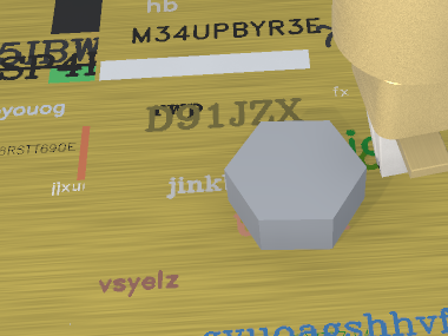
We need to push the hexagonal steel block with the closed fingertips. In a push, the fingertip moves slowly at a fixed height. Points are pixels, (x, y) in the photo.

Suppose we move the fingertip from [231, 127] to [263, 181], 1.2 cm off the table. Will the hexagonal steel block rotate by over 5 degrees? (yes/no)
yes
